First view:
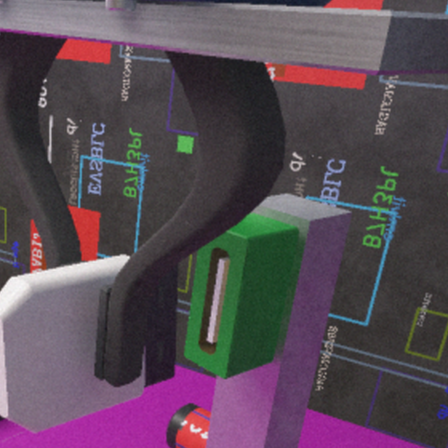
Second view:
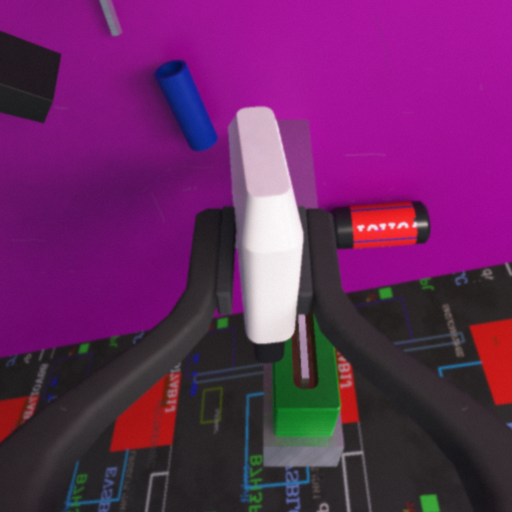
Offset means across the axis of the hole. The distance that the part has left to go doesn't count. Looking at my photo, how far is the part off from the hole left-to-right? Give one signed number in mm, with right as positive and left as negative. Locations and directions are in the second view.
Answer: -10.3 mm
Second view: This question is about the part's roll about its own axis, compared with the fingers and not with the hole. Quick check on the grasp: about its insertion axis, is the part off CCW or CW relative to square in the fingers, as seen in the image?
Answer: CCW
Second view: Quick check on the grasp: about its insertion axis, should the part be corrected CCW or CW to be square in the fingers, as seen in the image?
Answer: CW
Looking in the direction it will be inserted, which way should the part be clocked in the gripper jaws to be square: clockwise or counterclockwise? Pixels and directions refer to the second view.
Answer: Clockwise
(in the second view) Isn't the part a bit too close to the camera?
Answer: Yes
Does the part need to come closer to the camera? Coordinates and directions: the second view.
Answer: No.
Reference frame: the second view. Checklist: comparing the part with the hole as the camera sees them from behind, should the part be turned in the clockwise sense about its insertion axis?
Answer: Yes
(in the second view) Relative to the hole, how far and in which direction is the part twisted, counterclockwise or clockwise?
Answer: It's twisted 7° counterclockwise.
